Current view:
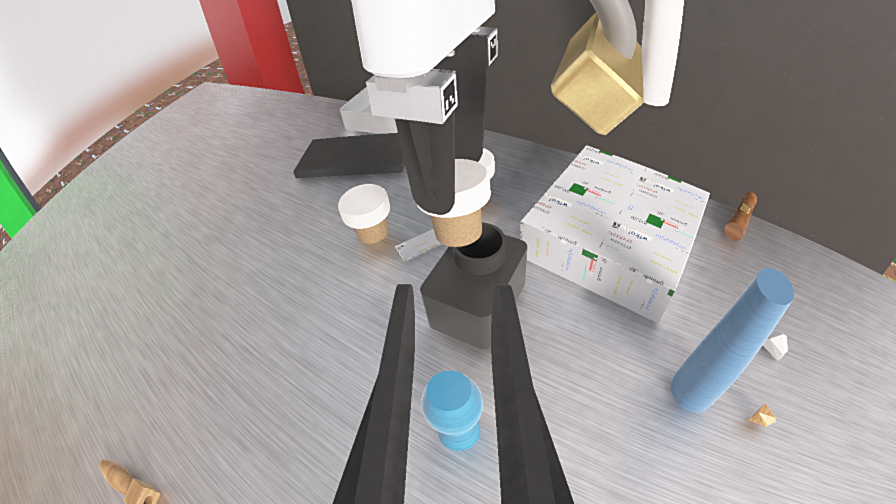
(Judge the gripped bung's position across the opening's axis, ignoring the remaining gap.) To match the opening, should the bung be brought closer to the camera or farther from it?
Farther

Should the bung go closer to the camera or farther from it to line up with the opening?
Farther

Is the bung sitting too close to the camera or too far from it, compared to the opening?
Too close

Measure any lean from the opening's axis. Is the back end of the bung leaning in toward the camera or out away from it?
away

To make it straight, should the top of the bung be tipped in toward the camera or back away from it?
It should be tipped 9 degrees in toward the camera.

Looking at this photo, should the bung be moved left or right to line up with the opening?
It should be moved right.

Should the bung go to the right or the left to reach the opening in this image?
The right
